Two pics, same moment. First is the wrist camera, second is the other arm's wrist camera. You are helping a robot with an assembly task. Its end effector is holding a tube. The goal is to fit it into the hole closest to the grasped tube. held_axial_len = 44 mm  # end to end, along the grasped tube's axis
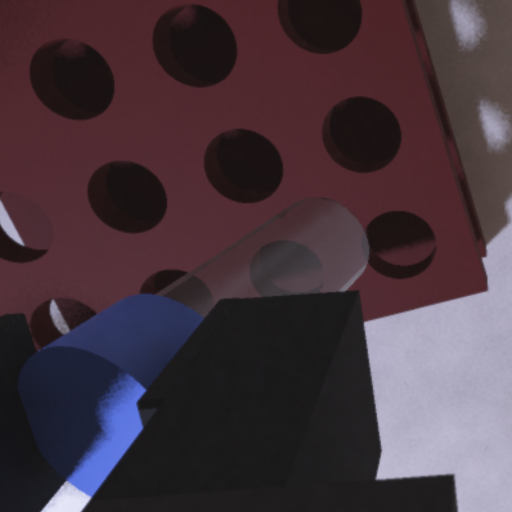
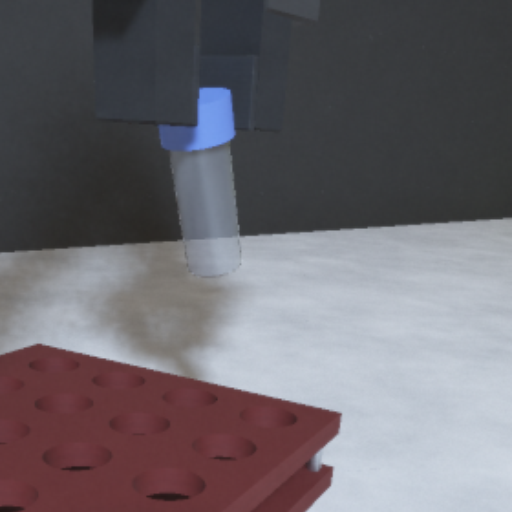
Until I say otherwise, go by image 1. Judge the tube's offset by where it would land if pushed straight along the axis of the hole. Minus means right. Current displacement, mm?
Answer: -1.7 mm
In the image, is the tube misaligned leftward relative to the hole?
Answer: No
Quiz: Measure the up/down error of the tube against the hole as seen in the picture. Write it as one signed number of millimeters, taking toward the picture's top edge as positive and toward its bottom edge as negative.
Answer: -7.3 mm
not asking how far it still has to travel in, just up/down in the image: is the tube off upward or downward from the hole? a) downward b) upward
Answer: a
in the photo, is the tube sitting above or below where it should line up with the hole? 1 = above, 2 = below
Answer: 2
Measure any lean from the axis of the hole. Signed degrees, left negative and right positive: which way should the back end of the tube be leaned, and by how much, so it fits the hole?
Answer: +16.5°
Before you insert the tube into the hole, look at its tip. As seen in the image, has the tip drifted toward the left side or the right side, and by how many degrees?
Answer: The right side, 16.5 degrees
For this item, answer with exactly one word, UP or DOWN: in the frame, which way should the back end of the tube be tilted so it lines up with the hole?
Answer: UP
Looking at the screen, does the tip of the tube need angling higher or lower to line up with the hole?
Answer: Lower
